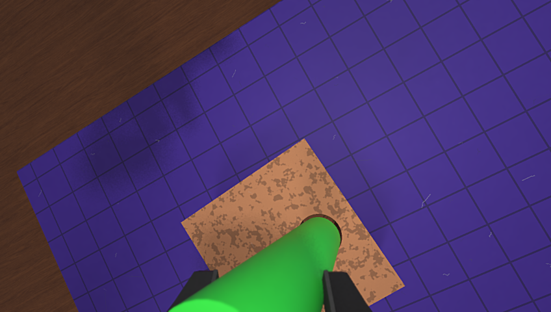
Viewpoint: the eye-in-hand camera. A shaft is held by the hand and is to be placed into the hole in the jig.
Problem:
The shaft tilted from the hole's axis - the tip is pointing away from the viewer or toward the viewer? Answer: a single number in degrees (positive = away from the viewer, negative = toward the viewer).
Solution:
7
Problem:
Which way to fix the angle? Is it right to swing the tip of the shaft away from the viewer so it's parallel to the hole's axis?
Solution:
no
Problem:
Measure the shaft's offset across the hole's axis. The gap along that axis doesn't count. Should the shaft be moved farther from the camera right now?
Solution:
Yes
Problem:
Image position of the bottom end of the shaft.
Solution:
(319, 238)
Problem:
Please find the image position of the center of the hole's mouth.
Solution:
(319, 235)
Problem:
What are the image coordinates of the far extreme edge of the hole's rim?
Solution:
(319, 258)
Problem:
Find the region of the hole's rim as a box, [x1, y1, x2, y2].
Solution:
[297, 213, 342, 257]
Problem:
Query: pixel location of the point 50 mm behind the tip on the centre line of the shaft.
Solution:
(296, 269)
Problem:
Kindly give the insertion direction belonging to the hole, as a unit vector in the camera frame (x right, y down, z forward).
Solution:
[0.16, 0.00, 0.99]
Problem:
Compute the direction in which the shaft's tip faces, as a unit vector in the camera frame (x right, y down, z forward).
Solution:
[0.30, 0.12, 0.95]
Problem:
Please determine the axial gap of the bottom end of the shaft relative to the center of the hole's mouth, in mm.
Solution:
12.0 mm
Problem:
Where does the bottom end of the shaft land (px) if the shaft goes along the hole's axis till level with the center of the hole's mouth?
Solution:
(318, 231)
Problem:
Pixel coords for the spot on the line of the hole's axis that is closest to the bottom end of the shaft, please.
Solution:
(319, 243)
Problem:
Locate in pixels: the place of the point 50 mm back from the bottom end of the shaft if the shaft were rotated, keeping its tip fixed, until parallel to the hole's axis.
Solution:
(320, 293)
